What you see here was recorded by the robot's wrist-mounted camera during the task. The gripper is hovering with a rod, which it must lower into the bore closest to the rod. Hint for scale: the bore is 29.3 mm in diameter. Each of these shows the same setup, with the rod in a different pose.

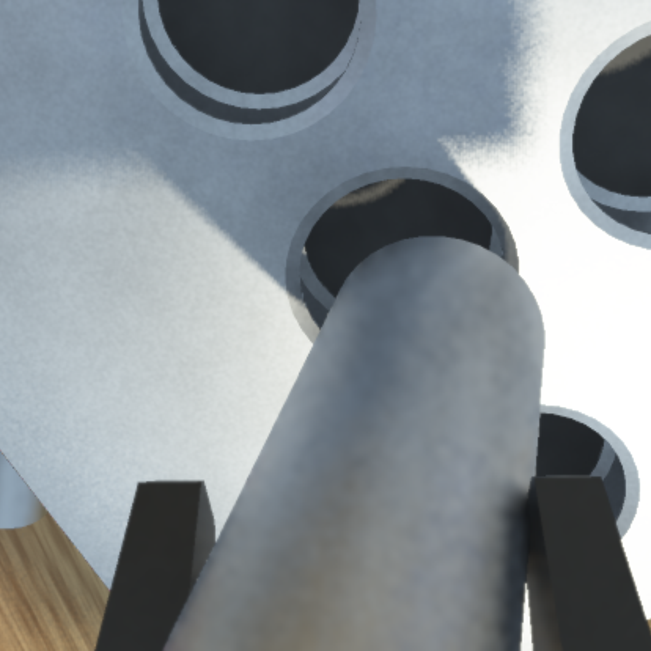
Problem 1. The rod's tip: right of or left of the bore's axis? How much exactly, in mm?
4.0 mm right

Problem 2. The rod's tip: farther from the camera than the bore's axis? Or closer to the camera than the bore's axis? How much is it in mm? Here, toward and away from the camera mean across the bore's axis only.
5.2 mm farther
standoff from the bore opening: 7.4 mm

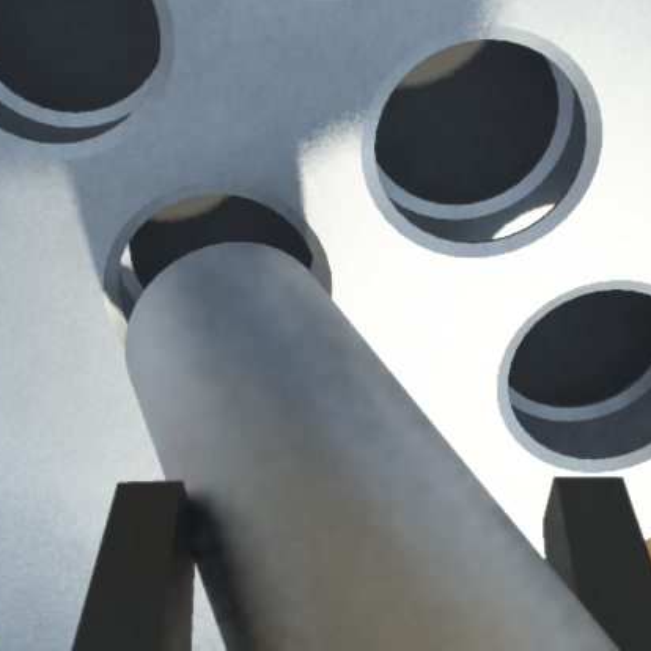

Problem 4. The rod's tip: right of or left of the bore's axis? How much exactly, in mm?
1.7 mm right

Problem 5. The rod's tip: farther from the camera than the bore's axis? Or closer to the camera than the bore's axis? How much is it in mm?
2.5 mm farther
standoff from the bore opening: 9.1 mm

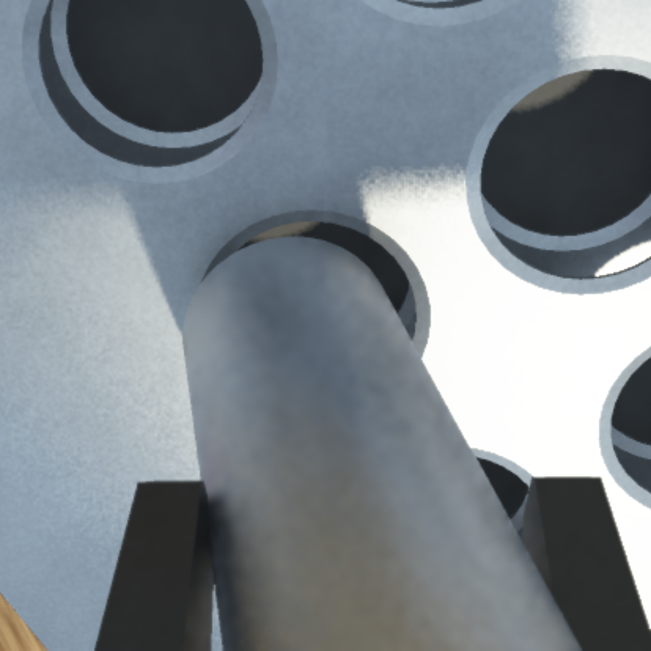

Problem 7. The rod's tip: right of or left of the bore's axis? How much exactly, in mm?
3.5 mm left

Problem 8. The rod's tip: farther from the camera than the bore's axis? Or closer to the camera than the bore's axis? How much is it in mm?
0.5 mm farther
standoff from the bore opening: 2.6 mm

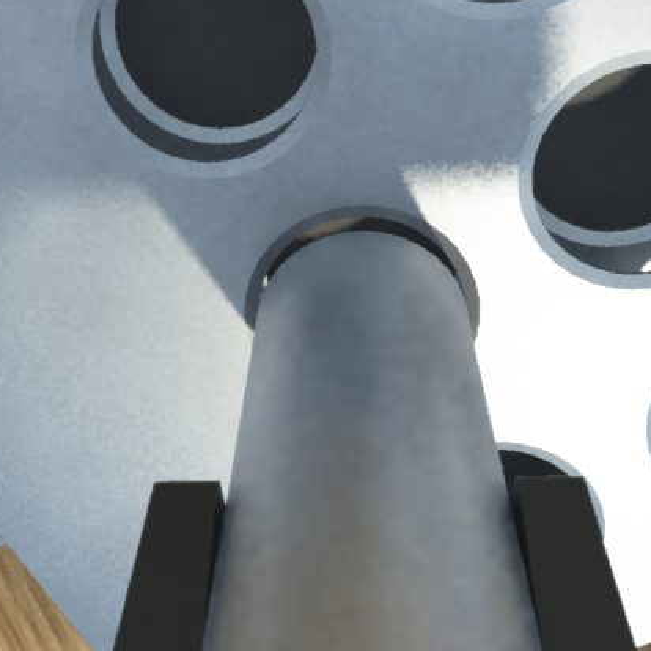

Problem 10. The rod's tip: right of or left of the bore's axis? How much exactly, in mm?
0.0 mm

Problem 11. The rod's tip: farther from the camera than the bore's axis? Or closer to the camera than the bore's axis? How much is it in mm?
0.0 mm
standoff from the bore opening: 2.4 mm

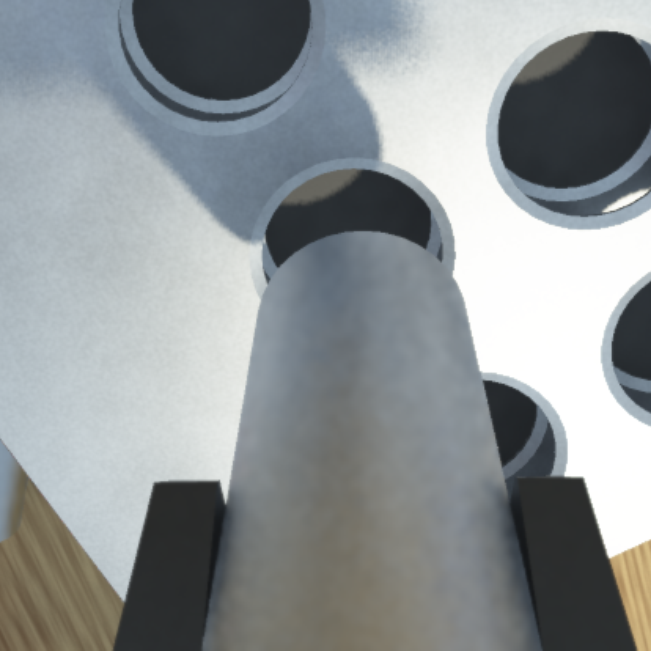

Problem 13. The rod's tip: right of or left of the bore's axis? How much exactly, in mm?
0.0 mm

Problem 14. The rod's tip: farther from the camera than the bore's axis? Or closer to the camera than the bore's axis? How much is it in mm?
0.0 mm
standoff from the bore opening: 26.9 mm

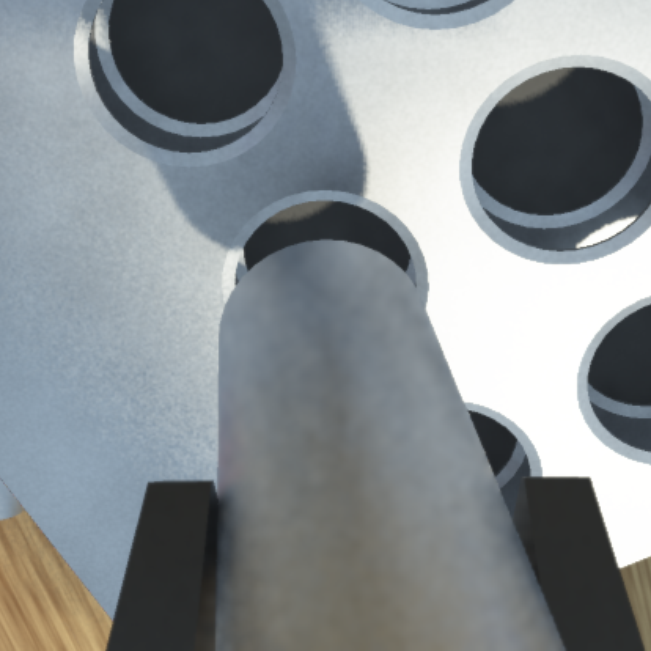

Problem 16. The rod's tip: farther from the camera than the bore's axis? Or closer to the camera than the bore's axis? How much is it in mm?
4.1 mm closer
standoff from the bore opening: 24.4 mm

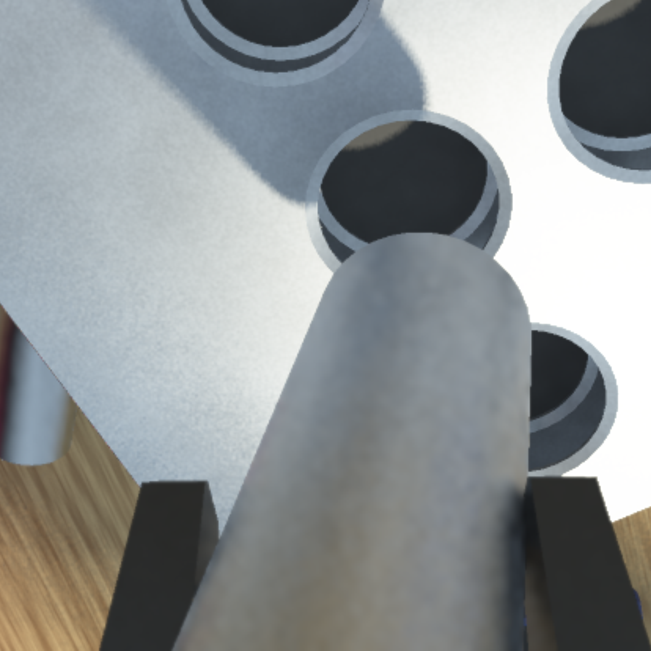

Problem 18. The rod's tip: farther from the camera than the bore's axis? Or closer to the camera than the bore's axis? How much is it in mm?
4.6 mm farther
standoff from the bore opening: 31.4 mm
